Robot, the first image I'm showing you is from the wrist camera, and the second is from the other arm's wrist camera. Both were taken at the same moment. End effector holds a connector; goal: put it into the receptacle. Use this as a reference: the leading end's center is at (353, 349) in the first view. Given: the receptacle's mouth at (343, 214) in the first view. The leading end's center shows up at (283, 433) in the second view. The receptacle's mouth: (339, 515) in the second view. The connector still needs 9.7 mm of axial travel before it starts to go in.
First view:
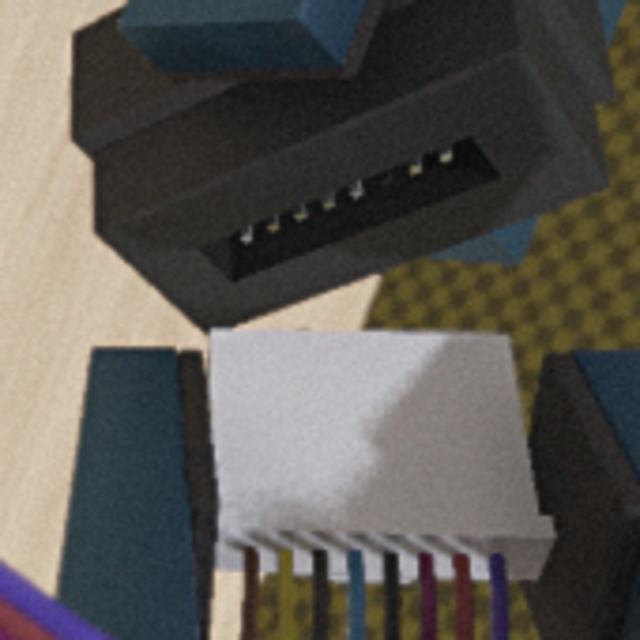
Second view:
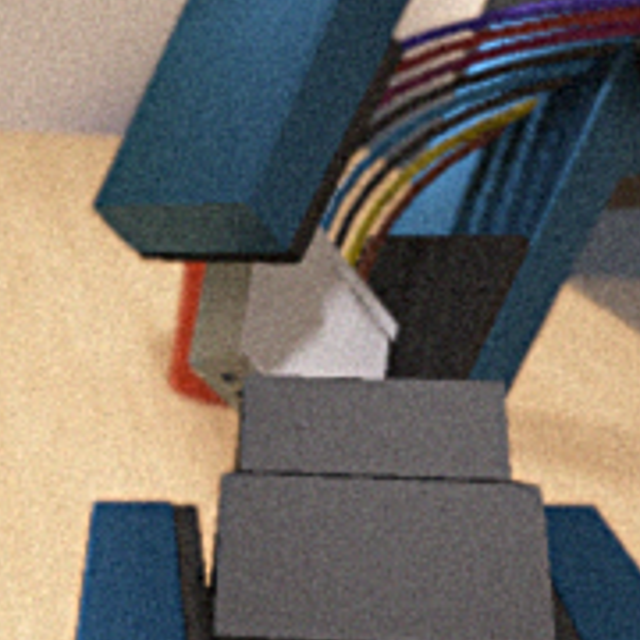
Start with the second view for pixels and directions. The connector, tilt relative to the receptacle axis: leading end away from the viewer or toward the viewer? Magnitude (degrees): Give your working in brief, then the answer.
Leading end at (283, 433)
10 mm back along its center line: (296, 340)
If it were straight, that would be at (284, 343)
The difference has a component of 3.1 px toward the viewer
At about 7.35 px/mm, that's 3.1 / 7.35 = 0.4 mm
Its back end leans asin(0.4 / 10) = 2° that way, so its leading end points away from the viewer
=> 2 deg away

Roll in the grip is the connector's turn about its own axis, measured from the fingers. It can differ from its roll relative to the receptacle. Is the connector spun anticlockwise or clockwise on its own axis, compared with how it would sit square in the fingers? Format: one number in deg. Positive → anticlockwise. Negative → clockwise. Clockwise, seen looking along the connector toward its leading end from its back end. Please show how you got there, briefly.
Across its leading end, its midline runs from (258, 439) to (308, 427)
Square in the fingers, that would run from (258, 439) to (308, 427)
So it's rolled about 0°
=> 0

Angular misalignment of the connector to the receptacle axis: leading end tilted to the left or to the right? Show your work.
Leading end at (283, 433)
10 mm back along its center line: (296, 340)
If it were straight, that would be at (284, 343)
The difference has a component of 12.7 px to the right
At about 11.35 px/mm, that's 12.7 / 11.35 = 1.1 mm
Its back end leans asin(1.1 / 10) = 6° that way, so its leading end points to the left
=> left

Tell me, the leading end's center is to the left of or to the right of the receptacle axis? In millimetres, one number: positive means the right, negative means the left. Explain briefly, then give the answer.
Leading end at (283, 433), receptacle at (339, 515)
Gap along the axis ≈ 9.7 mm
Pushed straight in, it lands at (282, 527)
Its miss has a component of 57.6 px to the left
Scale that way ≈ 12.29 px/mm
Offset = 57.6 / 12.29 = 4.7 mm
=> -4.7

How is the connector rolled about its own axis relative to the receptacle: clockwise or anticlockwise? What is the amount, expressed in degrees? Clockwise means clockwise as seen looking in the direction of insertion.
35 deg clockwise

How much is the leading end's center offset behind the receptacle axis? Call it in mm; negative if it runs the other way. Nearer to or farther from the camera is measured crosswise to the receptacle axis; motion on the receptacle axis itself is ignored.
1.6

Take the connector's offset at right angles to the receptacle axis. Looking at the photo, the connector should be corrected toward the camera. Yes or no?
Yes
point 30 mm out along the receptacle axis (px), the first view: (371, 548)
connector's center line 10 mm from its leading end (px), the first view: (362, 449)
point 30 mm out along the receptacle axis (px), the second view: (336, 241)
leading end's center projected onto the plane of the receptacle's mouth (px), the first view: (345, 252)
